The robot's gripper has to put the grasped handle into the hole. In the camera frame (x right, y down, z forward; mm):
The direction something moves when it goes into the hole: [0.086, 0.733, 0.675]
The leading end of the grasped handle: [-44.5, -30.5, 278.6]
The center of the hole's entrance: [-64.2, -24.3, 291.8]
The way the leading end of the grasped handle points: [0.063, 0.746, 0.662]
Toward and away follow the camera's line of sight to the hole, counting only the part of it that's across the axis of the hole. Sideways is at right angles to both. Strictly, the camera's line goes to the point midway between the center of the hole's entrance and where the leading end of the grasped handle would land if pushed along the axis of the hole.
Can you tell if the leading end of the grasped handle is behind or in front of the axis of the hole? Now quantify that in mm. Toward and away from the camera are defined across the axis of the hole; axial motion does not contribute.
11.2 mm in front
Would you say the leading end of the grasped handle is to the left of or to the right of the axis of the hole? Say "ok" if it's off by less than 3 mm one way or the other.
Right
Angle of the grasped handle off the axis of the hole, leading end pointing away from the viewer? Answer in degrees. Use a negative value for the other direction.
-1
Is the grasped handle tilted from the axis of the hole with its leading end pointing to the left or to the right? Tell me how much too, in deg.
2° left
